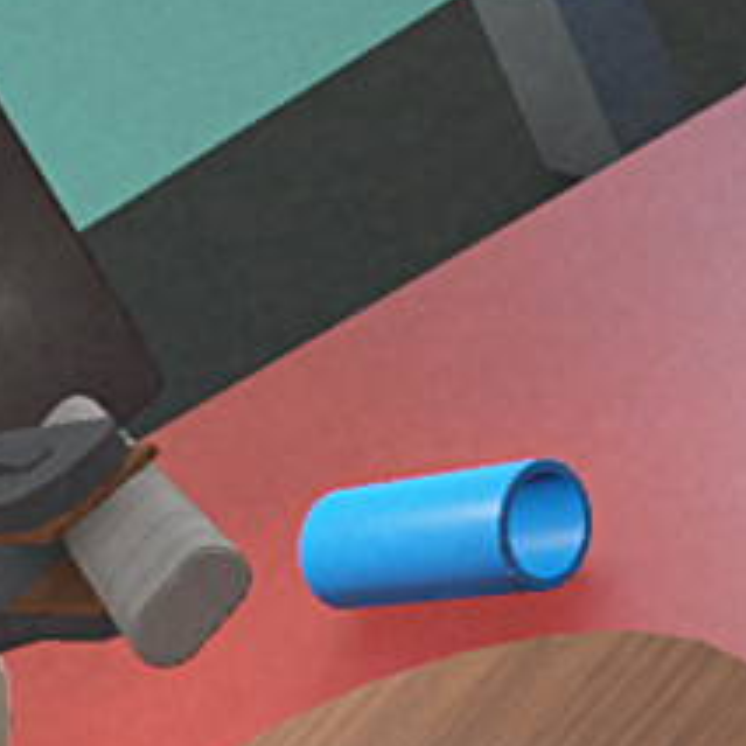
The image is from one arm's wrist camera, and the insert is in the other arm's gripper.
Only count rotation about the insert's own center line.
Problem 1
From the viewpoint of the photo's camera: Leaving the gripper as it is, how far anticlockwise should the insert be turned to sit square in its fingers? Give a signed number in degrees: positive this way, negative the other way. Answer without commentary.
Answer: -17

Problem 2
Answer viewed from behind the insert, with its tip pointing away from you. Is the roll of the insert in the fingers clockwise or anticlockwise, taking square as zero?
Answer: clockwise

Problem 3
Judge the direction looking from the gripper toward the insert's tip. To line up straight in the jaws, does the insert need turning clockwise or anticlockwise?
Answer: anticlockwise

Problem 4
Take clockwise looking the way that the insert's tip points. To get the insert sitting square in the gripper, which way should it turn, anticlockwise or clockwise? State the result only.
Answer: anticlockwise
